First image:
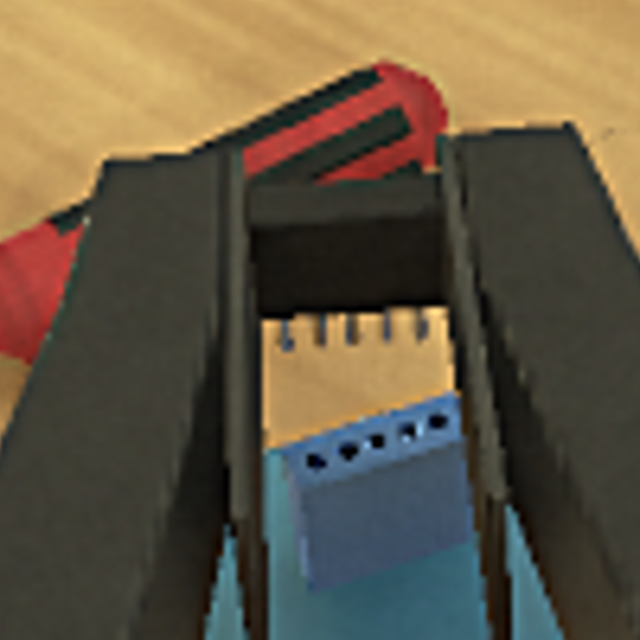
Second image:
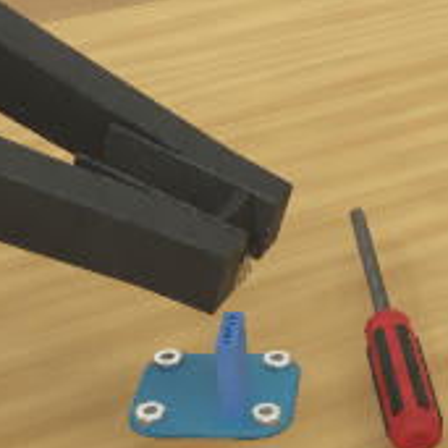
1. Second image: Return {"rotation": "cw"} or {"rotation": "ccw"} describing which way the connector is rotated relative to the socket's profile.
{"rotation": "cw"}
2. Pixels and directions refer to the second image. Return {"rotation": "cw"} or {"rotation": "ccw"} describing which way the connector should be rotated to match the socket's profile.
{"rotation": "ccw"}
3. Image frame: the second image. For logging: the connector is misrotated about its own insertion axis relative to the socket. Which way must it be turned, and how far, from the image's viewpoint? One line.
counterclockwise 15.9 degrees
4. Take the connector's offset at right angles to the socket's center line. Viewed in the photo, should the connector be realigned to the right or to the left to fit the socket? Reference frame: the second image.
Left
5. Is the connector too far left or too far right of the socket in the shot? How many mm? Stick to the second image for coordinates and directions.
Right, 3.0 mm
